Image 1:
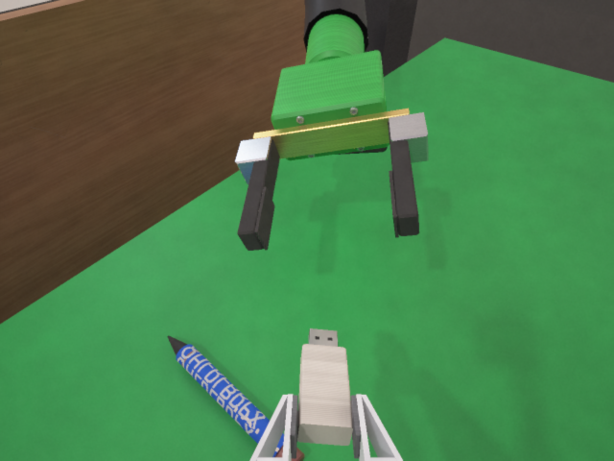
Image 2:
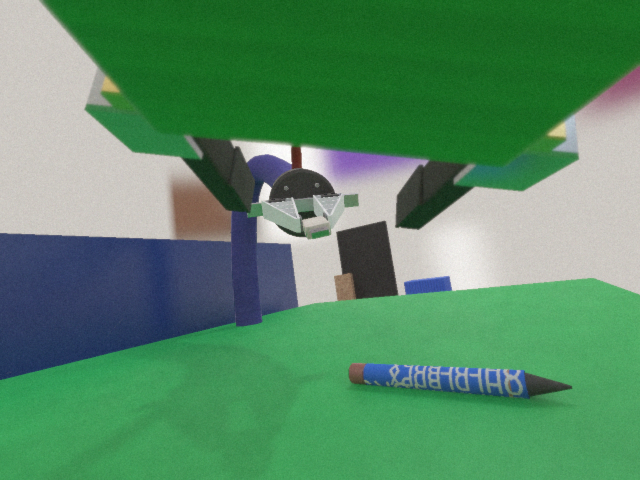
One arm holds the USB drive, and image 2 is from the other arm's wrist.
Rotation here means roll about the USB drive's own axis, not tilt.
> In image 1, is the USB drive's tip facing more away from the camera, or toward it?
Away
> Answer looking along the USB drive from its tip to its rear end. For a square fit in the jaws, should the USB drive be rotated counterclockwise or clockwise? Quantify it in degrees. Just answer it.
Clockwise, 7 deg
